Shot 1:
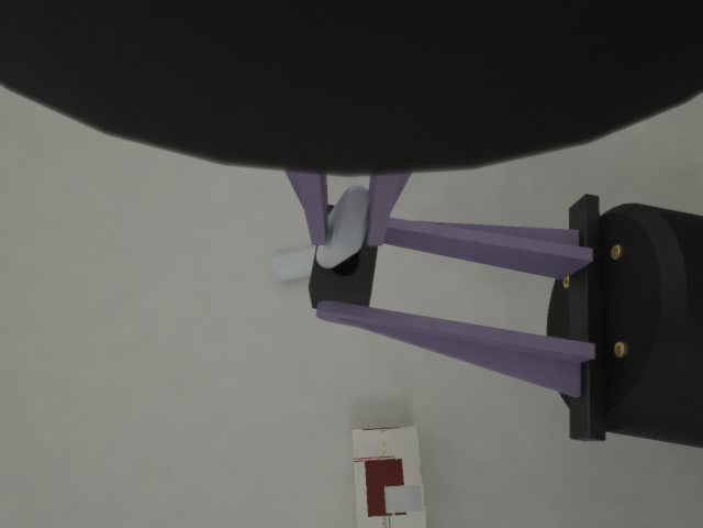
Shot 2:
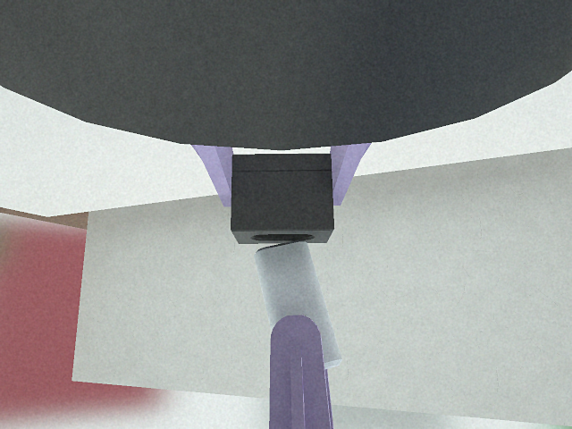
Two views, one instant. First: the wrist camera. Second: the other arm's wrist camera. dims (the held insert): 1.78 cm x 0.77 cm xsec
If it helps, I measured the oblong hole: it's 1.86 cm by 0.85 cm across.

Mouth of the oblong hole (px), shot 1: x=346, y=248
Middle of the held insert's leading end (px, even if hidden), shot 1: x=331, y=241
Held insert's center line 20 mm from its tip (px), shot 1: x=341, y=231
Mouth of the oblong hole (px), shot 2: x=282, y=237
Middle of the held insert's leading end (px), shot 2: x=280, y=247
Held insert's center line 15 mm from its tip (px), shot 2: x=291, y=291
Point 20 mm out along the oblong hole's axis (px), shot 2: x=283, y=303
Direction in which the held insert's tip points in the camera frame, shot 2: [-0.25, -0.87, 0.43]
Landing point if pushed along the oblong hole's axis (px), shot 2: x=279, y=240
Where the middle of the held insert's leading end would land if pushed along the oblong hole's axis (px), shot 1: x=331, y=243

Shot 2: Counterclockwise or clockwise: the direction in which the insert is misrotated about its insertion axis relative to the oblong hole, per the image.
clockwise

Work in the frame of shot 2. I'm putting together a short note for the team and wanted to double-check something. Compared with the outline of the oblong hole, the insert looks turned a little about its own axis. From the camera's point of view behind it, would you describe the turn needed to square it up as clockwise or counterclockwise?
Counterclockwise

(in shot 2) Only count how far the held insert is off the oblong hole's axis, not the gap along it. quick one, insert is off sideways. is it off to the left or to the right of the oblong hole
to the left

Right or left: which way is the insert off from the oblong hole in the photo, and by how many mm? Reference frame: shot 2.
Left, 0.9 mm

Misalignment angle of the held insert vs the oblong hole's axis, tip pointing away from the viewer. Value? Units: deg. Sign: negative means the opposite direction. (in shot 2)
12

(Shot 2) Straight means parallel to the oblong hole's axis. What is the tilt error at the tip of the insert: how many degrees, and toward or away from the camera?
12° away from the camera

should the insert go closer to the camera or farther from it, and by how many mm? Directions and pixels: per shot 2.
closer to the camera, 5.0 mm

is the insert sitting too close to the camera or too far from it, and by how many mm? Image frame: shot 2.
too far from the camera, 5.0 mm

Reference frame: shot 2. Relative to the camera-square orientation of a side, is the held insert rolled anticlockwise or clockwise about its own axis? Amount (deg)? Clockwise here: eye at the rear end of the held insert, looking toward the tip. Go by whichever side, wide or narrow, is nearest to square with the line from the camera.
8° clockwise

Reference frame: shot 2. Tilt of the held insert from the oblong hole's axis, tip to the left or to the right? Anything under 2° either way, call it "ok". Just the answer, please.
Left

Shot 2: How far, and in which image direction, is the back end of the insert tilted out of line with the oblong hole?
14° to the right

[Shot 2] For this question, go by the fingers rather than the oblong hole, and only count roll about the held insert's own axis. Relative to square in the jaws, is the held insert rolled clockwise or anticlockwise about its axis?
Clockwise
